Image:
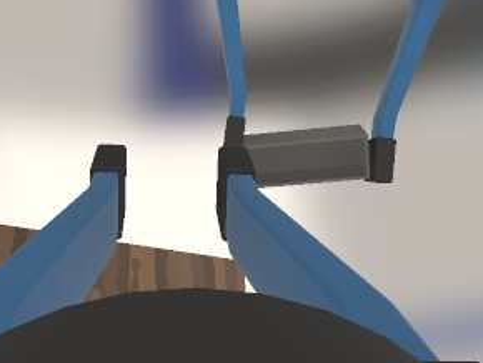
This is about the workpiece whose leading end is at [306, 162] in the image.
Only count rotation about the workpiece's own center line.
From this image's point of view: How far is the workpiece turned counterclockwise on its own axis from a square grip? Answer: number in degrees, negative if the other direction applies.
14
